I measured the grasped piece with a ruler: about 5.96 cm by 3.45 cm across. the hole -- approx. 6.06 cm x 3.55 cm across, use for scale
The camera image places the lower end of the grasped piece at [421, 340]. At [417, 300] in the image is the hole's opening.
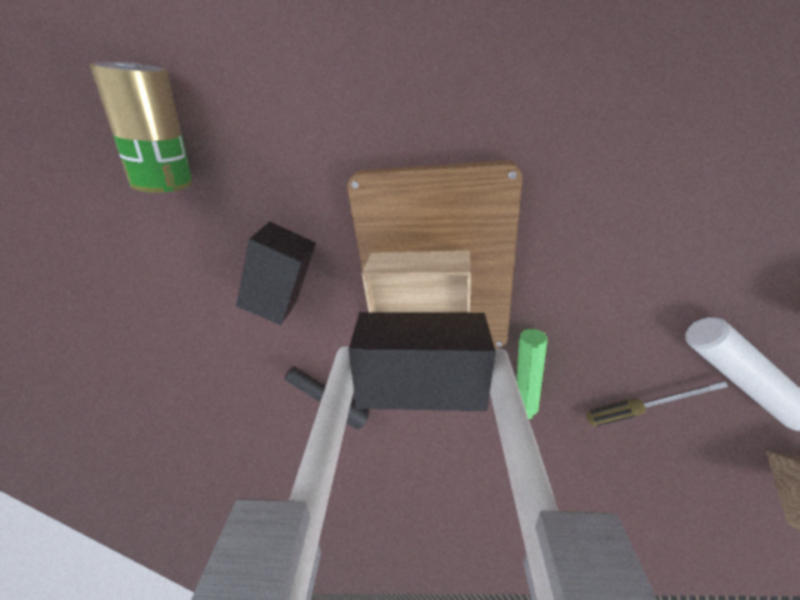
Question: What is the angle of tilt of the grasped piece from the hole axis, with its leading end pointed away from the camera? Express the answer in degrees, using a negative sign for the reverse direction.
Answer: 5
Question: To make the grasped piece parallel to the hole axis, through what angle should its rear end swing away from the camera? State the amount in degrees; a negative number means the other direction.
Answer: 5
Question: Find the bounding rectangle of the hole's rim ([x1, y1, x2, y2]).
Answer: [364, 274, 467, 323]
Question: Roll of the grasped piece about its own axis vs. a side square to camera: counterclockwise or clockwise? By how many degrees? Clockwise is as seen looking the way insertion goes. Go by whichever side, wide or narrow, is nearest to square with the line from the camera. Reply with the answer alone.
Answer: 0 deg
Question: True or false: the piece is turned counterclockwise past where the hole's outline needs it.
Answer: False
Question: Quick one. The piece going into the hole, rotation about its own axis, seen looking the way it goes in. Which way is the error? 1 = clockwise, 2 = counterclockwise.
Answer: 1
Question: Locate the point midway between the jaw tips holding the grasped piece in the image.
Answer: [421, 359]
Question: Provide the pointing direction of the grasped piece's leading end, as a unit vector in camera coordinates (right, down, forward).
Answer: [0.05, -0.51, 0.86]
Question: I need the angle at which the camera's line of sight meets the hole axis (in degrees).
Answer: 35 deg
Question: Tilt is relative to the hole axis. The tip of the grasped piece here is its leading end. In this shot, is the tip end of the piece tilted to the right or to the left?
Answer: It's tilted to the left.
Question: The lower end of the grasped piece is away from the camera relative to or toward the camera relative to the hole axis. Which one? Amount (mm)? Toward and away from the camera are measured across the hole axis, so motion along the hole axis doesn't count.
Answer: Toward, 6.3 mm
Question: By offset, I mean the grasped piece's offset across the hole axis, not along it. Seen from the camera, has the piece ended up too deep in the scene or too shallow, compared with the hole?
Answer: Too shallow
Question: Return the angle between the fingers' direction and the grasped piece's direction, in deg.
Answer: 0 deg
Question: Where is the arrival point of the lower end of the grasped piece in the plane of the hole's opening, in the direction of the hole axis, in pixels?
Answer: [428, 293]
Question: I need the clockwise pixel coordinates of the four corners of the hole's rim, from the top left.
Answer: [364, 275], [467, 274], [467, 323], [373, 322]
